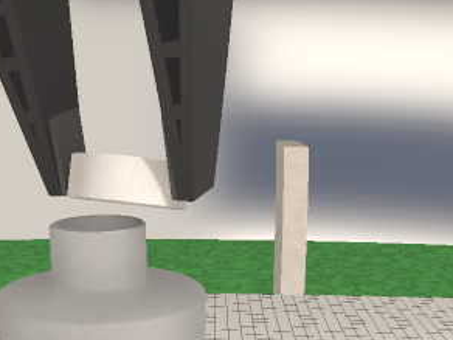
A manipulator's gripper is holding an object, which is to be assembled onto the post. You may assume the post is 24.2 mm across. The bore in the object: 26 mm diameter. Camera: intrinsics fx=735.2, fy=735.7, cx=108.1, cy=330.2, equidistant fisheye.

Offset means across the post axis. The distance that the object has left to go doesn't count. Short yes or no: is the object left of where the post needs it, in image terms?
No
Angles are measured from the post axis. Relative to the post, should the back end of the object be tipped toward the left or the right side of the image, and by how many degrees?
Toward the left side, 8 degrees
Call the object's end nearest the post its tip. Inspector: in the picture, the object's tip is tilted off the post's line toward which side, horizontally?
Left
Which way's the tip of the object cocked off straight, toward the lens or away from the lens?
Toward
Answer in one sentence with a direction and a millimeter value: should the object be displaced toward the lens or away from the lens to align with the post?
It should be displaced 4.9 mm toward the lens.
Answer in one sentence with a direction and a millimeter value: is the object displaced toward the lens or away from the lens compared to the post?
It is displaced 4.9 mm away from the lens.
